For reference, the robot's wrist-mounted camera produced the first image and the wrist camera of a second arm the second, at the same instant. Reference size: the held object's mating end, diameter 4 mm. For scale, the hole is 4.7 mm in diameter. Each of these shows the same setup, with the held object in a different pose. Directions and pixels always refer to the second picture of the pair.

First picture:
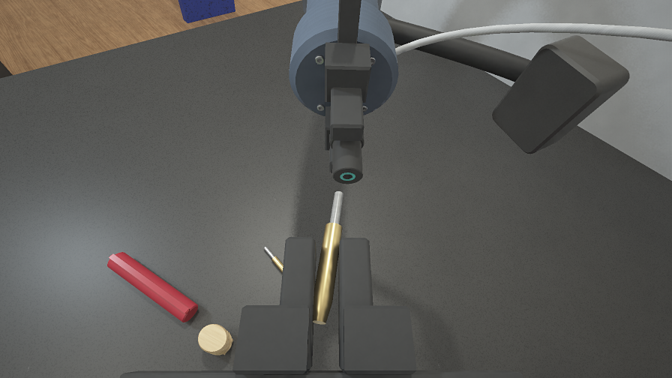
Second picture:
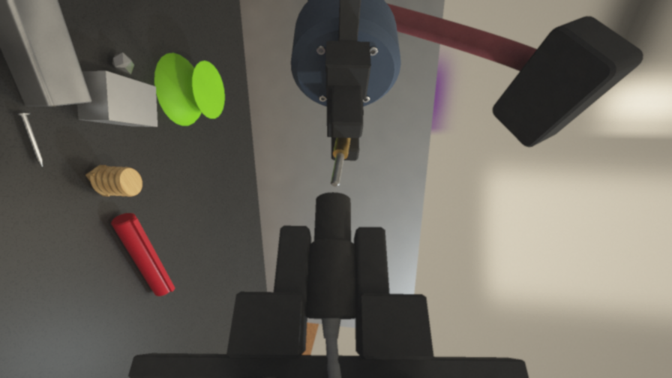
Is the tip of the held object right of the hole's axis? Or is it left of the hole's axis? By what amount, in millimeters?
right, 0.5 mm
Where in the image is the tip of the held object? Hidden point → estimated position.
(334, 184)

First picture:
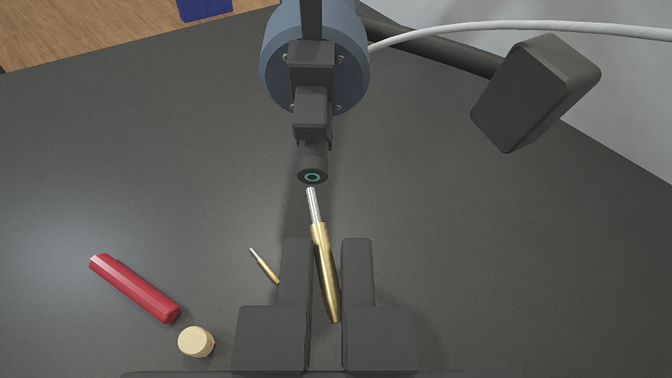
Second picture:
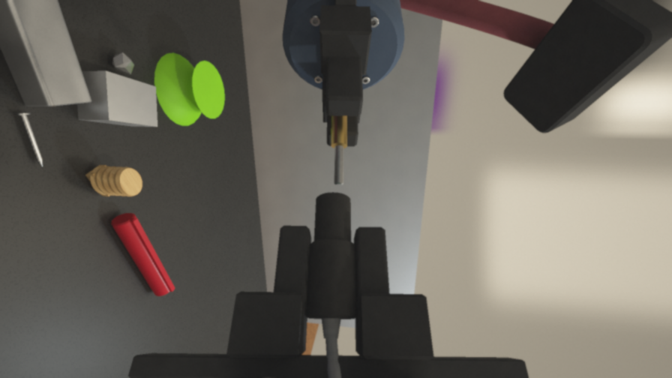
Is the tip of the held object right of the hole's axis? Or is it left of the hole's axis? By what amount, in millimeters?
right, 2.2 mm
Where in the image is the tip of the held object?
(338, 185)
